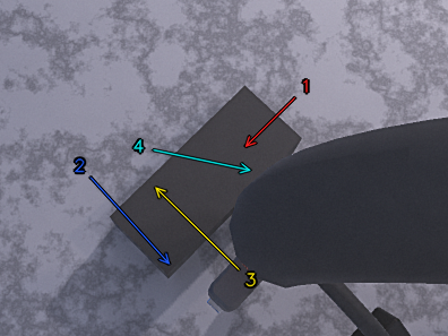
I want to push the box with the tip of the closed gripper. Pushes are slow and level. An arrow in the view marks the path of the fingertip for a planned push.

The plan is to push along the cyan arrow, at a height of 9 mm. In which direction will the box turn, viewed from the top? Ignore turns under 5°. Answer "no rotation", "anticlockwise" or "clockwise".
clockwise
